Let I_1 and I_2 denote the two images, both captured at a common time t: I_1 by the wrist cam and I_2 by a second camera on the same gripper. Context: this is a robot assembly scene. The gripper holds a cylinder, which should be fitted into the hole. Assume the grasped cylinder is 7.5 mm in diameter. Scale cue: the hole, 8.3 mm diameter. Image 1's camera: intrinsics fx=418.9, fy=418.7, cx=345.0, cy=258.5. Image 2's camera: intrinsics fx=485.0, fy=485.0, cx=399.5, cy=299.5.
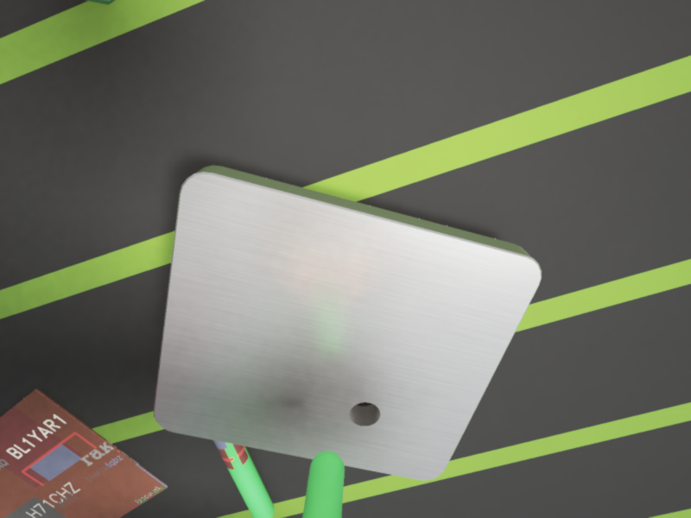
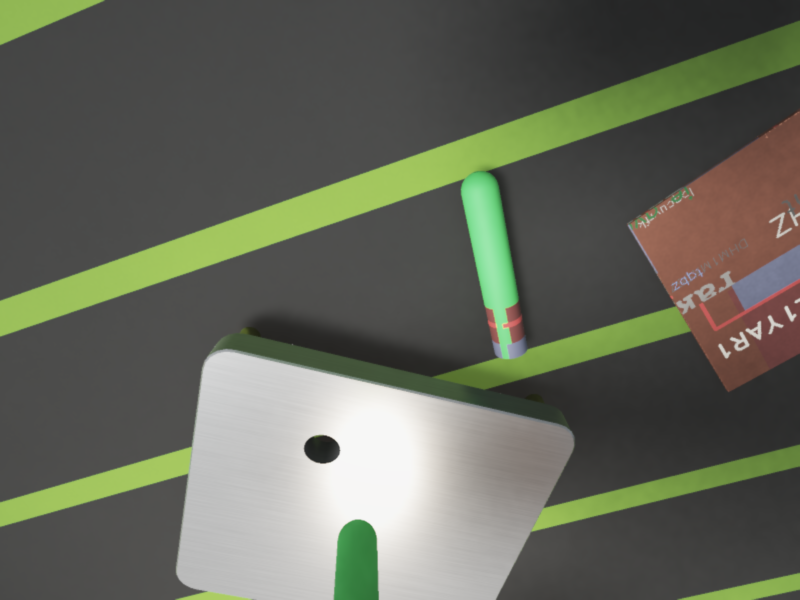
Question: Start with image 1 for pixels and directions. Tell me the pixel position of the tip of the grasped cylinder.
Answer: (328, 455)
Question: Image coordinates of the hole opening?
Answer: (364, 414)
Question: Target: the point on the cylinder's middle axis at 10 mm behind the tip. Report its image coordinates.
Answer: (324, 496)
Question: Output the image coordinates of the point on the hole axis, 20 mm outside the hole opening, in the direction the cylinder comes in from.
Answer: (369, 480)
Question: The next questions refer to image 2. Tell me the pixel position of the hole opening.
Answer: (322, 449)
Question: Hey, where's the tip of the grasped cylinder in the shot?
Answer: (357, 524)
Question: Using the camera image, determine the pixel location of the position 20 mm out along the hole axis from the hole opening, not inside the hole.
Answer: (306, 522)
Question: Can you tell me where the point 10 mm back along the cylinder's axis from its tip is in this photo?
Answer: (356, 571)
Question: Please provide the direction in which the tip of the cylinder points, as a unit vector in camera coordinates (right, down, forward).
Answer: [-0.06, -0.39, 0.92]
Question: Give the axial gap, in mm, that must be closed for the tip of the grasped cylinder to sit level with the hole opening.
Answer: 17 mm
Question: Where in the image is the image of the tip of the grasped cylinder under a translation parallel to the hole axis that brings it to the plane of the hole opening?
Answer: (363, 463)
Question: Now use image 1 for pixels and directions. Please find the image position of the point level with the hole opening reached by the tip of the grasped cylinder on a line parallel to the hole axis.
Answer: (330, 402)
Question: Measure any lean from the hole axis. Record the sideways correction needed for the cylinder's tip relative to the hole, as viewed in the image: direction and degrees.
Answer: Left, 3°
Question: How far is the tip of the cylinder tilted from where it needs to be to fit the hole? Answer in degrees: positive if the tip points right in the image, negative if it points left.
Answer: +3°
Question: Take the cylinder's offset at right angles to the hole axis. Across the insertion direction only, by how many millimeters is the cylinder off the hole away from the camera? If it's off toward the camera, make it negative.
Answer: -4 mm
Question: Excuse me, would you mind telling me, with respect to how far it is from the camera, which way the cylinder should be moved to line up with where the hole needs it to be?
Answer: Farther from the camera
